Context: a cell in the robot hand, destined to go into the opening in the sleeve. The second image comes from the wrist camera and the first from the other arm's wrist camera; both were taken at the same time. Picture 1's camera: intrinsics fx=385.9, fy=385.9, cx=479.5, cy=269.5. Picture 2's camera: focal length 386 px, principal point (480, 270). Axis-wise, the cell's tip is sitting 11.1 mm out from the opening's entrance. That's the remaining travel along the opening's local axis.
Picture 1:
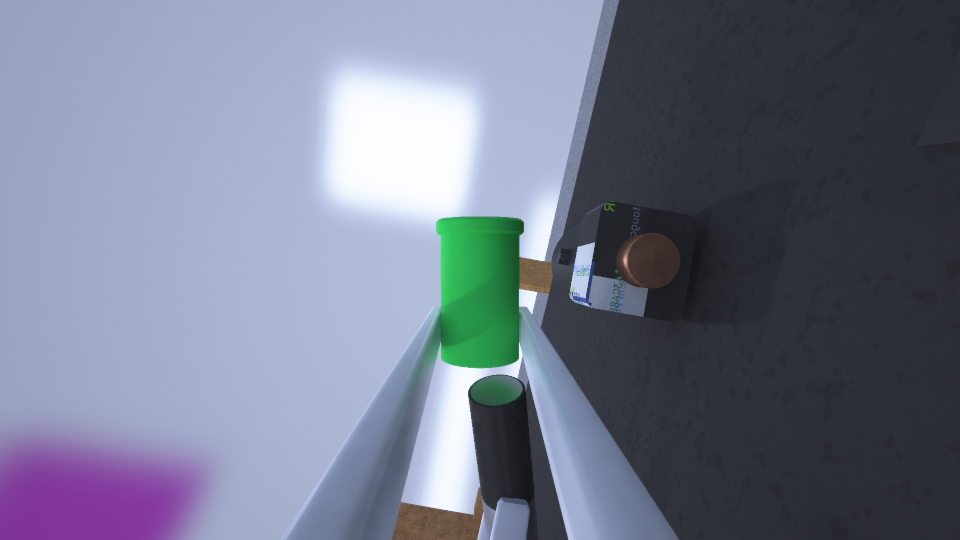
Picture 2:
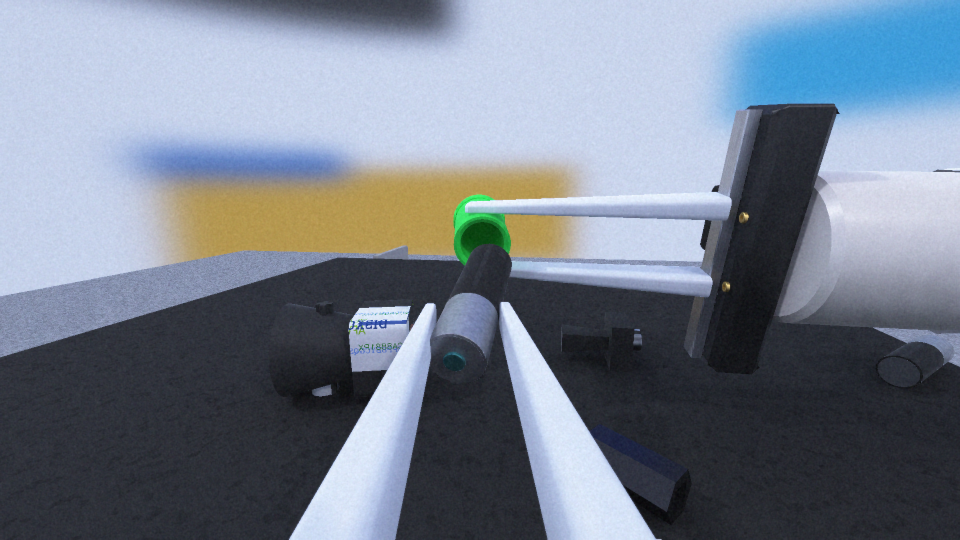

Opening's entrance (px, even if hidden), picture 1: (480, 356)
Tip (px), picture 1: (496, 389)
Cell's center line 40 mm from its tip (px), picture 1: (506, 478)
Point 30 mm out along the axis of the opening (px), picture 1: (480, 436)
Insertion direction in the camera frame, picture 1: [0.00, -1.00, -0.05]
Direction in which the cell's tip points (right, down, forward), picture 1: [-0.11, -0.96, -0.27]
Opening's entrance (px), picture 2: (482, 244)
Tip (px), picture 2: (490, 263)
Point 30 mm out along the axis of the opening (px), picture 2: (485, 266)
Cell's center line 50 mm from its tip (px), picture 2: (467, 324)
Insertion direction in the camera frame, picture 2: [-0.04, -0.37, 0.93]
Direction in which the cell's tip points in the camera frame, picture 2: [0.19, -0.46, 0.87]
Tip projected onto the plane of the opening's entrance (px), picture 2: (488, 255)
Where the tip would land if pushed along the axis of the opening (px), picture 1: (496, 359)
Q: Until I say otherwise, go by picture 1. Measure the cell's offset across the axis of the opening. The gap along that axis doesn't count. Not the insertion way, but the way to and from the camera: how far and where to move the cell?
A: 3 mm farther from the camera
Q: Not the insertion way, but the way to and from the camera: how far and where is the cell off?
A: 3 mm too close to the camera
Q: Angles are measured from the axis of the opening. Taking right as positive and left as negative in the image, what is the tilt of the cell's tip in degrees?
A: -6°
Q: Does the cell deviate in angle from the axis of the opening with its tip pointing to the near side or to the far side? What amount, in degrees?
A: Near side, 13°
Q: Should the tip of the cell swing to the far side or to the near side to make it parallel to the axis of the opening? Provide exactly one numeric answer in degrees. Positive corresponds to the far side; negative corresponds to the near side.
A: +13
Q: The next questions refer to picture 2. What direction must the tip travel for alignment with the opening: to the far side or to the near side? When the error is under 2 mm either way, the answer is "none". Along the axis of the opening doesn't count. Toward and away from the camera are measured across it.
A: Near side
